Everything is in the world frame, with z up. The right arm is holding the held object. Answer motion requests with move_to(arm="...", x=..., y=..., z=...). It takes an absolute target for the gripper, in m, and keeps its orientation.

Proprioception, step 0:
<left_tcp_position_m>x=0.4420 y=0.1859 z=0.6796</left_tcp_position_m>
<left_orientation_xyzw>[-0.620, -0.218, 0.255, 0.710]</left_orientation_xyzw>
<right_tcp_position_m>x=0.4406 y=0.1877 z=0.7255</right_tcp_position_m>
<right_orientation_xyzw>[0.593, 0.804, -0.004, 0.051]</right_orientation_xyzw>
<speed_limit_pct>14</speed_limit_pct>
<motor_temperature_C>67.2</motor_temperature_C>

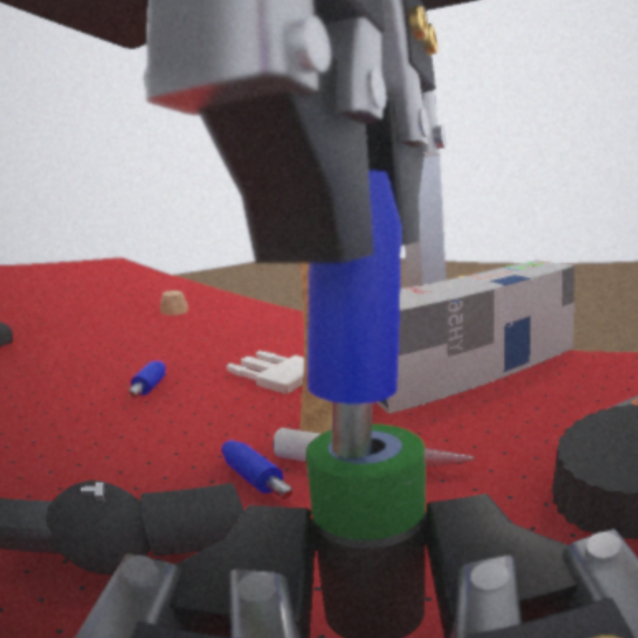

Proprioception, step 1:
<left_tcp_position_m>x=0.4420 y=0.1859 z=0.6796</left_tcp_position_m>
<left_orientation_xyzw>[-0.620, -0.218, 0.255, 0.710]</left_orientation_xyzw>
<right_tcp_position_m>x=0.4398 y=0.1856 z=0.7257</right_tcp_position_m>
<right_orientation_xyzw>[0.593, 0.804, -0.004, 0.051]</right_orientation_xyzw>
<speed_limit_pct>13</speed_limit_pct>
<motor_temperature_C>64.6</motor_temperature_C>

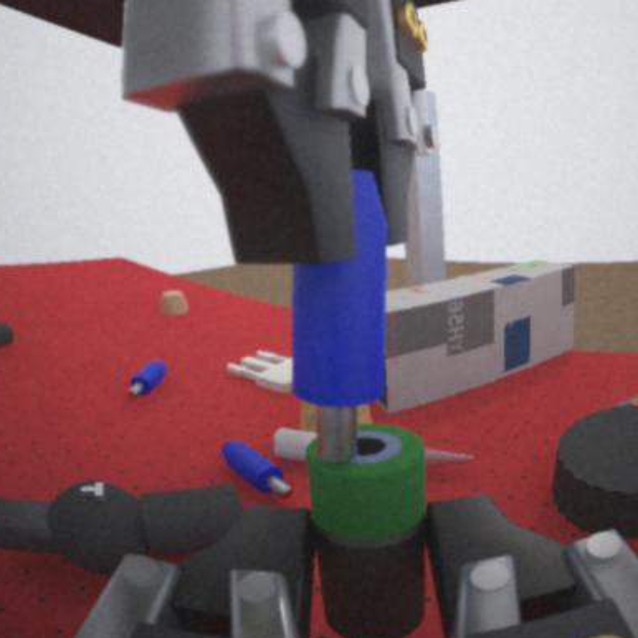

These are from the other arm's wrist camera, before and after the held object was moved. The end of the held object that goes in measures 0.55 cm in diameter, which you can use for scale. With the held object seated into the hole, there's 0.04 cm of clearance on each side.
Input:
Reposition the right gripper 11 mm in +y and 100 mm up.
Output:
move_to(arm="right", x=0.4398, y=0.1966, z=0.8257)

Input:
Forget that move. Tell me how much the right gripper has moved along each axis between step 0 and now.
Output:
x=-0.0008 y=-0.0021 z=0.0002

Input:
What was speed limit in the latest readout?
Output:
13%
